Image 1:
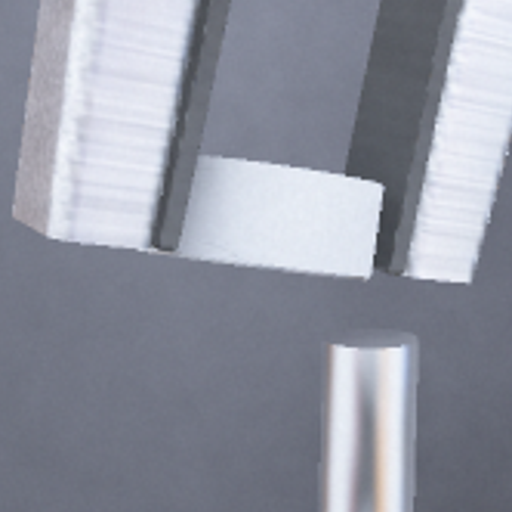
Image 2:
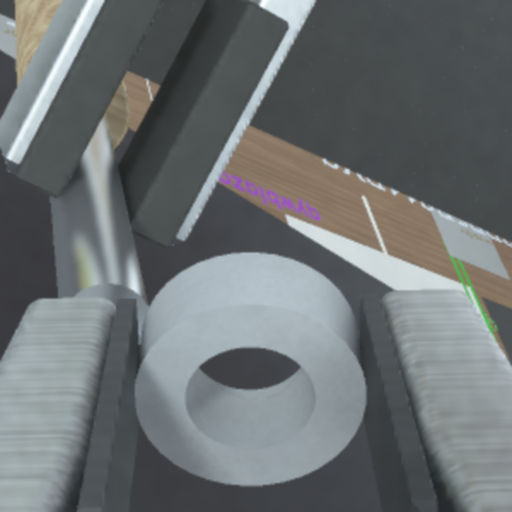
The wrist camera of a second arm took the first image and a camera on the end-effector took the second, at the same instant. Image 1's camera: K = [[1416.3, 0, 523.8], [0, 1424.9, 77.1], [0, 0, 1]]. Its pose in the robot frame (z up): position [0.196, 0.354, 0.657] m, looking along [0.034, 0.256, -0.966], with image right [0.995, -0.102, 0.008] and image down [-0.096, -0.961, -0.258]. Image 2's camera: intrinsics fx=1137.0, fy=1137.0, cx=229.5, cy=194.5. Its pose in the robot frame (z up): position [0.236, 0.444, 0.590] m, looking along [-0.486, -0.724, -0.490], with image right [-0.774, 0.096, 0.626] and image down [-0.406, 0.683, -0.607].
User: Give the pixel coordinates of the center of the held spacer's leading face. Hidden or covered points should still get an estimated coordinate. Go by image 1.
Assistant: (253, 265)
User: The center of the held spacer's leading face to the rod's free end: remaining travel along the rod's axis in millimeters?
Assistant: 8 mm
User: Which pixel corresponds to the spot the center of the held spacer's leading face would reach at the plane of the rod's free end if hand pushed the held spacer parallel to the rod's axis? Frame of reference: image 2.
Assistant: (234, 299)
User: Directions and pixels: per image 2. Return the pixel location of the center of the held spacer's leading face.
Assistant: (249, 342)
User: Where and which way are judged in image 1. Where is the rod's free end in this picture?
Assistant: (370, 338)
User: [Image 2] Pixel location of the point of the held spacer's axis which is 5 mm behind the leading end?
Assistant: (249, 374)
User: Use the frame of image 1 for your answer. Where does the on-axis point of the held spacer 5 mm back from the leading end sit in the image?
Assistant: (262, 209)
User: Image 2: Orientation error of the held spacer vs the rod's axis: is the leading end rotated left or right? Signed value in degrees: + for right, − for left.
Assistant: 11
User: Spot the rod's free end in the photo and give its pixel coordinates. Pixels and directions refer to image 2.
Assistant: (105, 322)
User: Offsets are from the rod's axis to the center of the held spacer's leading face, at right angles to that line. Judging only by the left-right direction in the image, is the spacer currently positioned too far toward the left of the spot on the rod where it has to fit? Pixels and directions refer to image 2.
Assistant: No
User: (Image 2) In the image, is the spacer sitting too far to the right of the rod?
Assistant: Yes
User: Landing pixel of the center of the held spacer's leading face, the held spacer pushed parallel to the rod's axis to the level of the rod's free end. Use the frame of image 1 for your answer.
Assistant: (251, 357)
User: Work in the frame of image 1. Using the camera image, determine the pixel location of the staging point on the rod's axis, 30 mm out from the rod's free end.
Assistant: (379, 28)
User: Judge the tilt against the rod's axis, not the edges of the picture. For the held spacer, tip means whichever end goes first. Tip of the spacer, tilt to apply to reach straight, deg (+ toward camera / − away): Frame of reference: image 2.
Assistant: -2°
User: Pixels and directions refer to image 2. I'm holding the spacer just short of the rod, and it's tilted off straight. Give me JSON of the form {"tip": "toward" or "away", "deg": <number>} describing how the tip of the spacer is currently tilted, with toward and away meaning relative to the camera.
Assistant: {"tip": "toward", "deg": 2}
